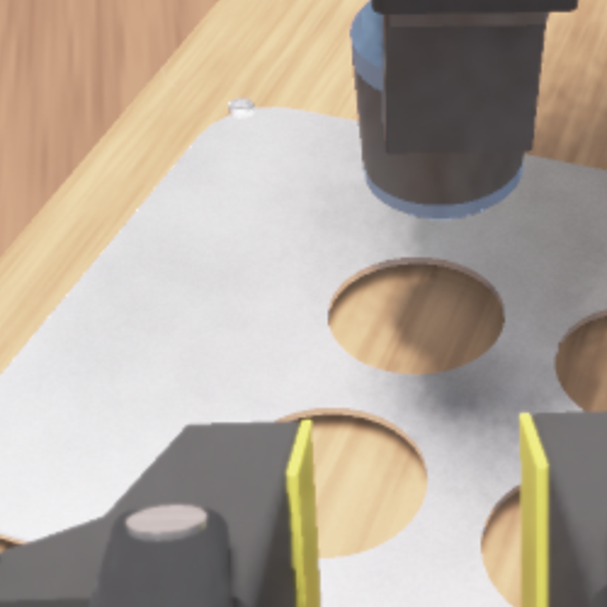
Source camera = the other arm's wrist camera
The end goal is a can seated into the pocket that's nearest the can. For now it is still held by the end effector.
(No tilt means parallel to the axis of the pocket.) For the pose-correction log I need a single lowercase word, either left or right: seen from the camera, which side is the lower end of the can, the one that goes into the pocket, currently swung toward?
right
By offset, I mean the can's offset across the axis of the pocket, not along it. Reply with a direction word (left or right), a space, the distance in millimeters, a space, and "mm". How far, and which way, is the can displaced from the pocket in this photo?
right 5 mm
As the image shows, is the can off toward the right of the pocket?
Yes
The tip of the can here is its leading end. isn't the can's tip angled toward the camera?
no
